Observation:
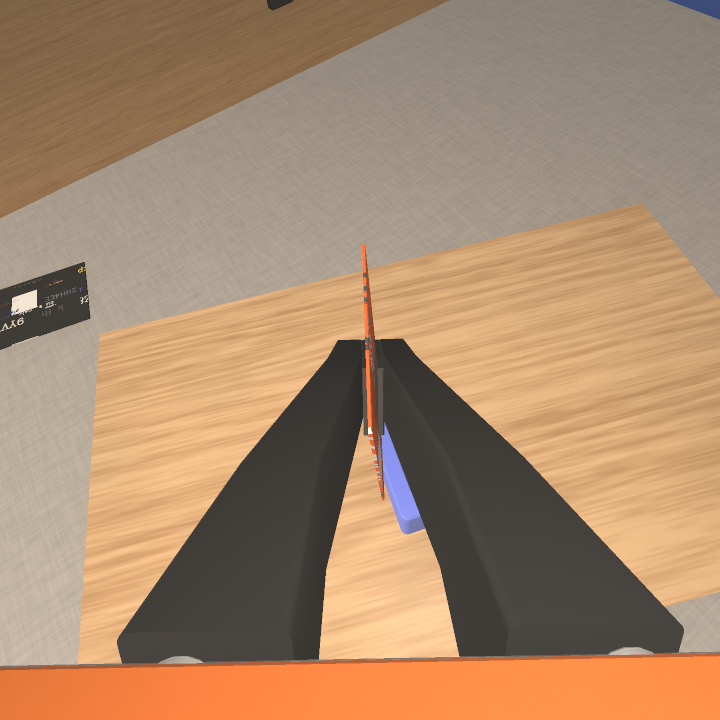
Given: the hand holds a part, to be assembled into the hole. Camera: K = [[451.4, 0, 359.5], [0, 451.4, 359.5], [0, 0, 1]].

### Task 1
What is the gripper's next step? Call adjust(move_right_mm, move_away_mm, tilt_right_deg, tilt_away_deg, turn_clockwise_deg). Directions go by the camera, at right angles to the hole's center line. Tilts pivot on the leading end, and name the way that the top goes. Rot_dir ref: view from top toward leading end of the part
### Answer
adjust(4.5, 6.3, 0, 2, -17)
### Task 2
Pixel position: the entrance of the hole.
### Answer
x=390, y=431
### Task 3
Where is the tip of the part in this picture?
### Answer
x=380, y=433
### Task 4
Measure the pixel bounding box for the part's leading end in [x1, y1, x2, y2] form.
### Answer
[376, 377, 384, 497]
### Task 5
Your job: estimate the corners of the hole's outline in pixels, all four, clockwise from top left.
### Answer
x=368, y=380, x=373, y=378, x=415, y=489, x=410, y=491
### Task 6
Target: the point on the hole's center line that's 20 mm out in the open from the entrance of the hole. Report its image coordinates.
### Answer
x=389, y=414
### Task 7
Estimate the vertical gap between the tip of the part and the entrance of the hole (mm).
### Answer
15.2 mm
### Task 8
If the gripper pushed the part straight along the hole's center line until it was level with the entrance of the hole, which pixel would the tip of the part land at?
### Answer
x=382, y=445
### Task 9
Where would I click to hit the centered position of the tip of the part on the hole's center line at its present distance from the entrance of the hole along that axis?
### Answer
x=389, y=418
